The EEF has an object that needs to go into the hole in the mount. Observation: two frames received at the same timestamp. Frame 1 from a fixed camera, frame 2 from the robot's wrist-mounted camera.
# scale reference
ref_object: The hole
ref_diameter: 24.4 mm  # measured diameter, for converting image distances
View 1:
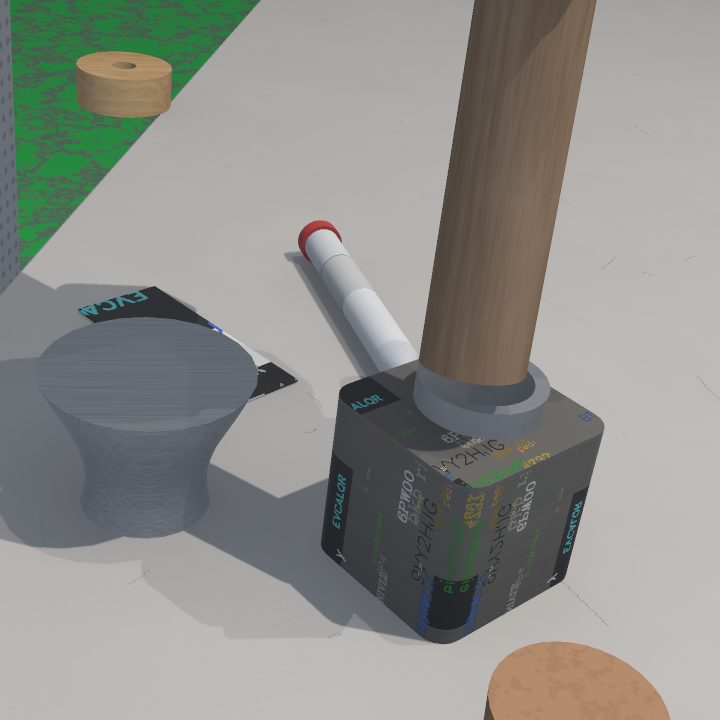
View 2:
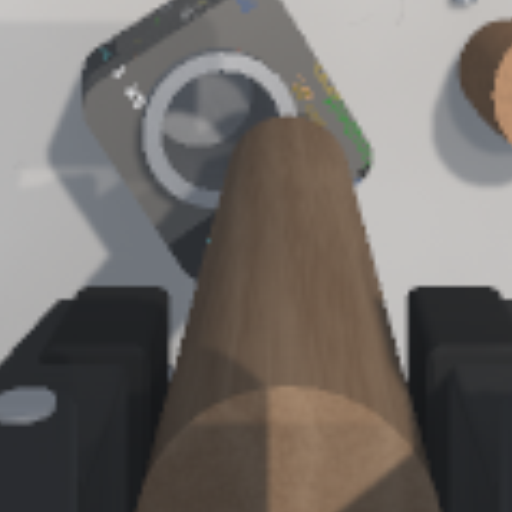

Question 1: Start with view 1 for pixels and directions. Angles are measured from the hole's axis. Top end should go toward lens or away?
toward

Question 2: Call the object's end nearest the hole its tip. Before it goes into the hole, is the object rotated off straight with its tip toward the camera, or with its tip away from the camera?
It's rotated with its tip toward the camera.

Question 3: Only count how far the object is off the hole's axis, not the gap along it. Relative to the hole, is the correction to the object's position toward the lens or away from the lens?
Away from the lens

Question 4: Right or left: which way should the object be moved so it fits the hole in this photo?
right

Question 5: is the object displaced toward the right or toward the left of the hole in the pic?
toward the left
